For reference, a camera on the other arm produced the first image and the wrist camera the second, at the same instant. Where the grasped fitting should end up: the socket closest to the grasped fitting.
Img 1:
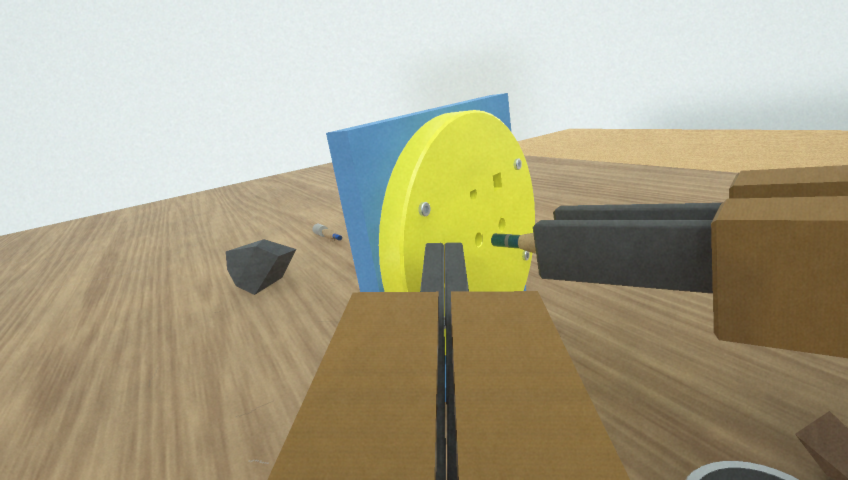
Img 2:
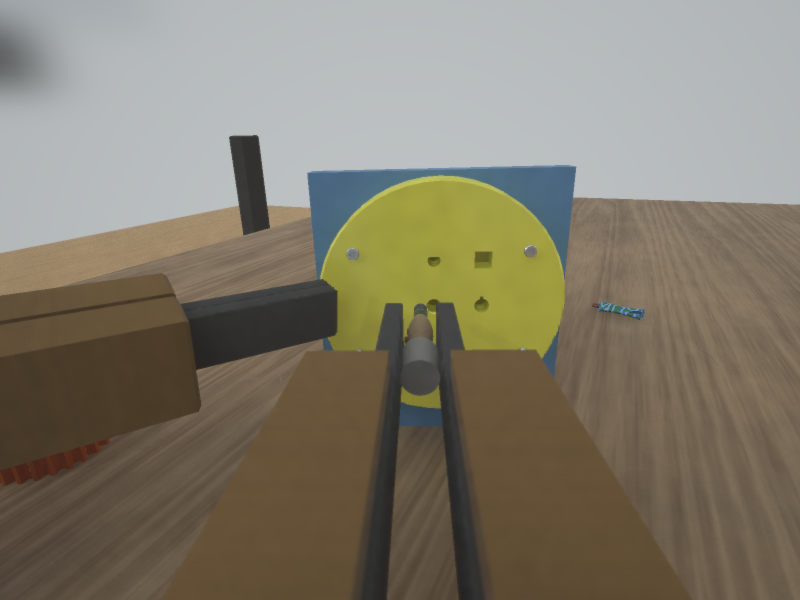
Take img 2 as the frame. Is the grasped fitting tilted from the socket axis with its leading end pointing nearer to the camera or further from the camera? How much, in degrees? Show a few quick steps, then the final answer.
If it were straight, the grasped fitting would be seen about 21° from end-on
It's seen about 20° from end-on
Its back end leans 21 - 20 = 1° nearer to the camera, so its leading end points further from the camera
Answer: further, 1°

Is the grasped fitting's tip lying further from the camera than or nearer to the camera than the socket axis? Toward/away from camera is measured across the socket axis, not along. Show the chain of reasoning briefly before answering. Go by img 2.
Img 2: leading end at (420, 309), socket at (434, 306)
Img 1: leading end at (494, 239), socket at (479, 239)
Let g be the gap along the axis, d the offset away from img 2's camera, and s the offset to the right in img 2
s ≈ -4.5 mm
In img 2 it looks 0.6 mm out along the axis: 0.36 g + 0.93 d + 0.04 s = 0.6
In img 1 it looks 4.8 mm out along the axis: 0.85 g + 0.22 d + 0.47 s = 4.8
Solving: g = 8.8 mm, d = -2.6 mm
Answer: nearer

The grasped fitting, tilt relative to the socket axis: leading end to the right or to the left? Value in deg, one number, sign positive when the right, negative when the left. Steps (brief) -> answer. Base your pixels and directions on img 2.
Leading end at (420, 309)
30 mm back along its center line: (420, 350)
If it were straight, that would be at (421, 351)
The difference has a component of 0.9 px to the left
At about 3.87 px/mm, that's 0.9 / 3.87 = 0.2 mm
Its back end leans asin(0.2 / 30) = 0° that way
Answer: 0

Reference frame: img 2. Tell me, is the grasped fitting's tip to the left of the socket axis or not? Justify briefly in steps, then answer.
Leading end at (420, 309), socket at (434, 306)
Gap along the axis ≈ 8.8 mm
Pushed straight in, it lands at (420, 299)
Its miss has a component of 13.3 px to the left
Scale that way ≈ 2.94 px/mm
Offset = 13.3 / 2.94 = 4.5 mm
Answer: yes

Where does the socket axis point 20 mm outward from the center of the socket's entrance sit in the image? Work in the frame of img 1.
(533, 244)

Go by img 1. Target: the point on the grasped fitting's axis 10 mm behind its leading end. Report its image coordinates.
(522, 241)

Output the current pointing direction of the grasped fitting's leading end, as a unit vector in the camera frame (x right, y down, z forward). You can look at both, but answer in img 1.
[-0.77, -0.07, 0.63]

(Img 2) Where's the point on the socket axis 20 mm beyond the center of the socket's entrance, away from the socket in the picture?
(436, 330)

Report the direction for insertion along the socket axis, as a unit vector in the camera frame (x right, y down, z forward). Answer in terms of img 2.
[0.04, -0.35, 0.94]

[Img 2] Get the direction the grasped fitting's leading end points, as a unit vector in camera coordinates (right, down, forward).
[0.05, -0.33, 0.94]

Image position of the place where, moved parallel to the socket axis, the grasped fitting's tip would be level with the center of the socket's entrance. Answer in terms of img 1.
(470, 237)
